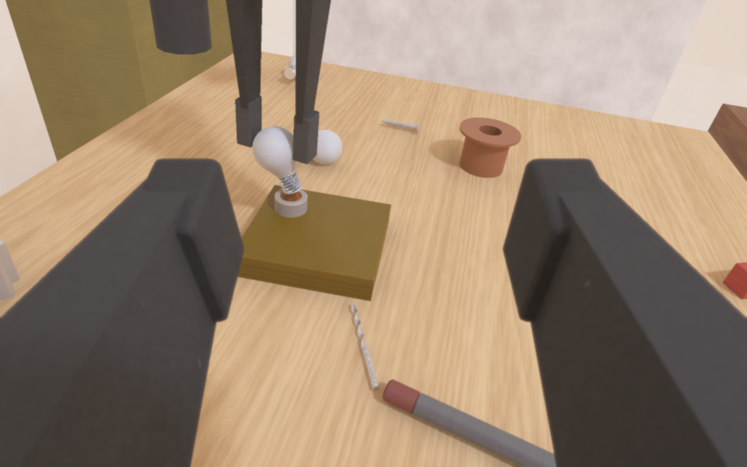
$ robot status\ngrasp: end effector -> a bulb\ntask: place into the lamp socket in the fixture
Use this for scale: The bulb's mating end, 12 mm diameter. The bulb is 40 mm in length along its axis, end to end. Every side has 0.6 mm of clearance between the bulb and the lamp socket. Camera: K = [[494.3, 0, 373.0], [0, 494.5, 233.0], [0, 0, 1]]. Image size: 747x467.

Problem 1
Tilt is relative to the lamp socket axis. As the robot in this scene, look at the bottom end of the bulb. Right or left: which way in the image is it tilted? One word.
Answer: right
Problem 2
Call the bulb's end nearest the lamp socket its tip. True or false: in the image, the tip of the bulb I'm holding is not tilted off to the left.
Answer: True
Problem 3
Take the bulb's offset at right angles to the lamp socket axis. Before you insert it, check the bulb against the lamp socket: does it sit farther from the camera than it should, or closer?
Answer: Farther
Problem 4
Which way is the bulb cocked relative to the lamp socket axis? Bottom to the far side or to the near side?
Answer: Near side
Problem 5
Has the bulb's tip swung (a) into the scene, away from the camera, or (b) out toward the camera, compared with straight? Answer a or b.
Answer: b
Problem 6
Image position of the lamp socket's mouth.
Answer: (291,195)
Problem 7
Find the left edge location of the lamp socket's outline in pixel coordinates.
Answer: (279,195)
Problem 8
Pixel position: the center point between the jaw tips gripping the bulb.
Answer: (276,149)
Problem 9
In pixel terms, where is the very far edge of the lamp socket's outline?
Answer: (291,189)
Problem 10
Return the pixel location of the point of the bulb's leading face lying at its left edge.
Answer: (284,192)
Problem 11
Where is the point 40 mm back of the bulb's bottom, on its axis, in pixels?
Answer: (266,128)
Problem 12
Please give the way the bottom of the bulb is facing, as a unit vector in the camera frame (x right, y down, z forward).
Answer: [0.29, 0.81, 0.51]
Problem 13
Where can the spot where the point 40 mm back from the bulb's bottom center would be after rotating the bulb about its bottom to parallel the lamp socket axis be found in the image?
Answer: (293,128)
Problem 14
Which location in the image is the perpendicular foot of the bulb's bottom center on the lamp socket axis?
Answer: (291,192)
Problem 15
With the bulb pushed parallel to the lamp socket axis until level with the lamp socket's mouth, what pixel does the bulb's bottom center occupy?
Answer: (293,192)
